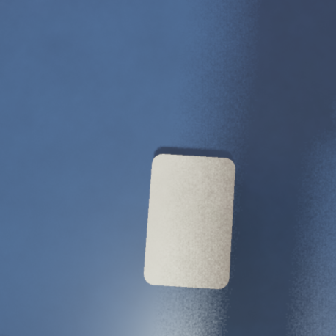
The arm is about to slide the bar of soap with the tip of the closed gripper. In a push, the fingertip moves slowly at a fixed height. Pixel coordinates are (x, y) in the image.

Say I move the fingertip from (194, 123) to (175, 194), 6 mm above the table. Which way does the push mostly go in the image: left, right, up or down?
down

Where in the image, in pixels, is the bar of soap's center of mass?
(190, 220)

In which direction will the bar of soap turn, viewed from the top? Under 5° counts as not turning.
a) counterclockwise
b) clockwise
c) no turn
a
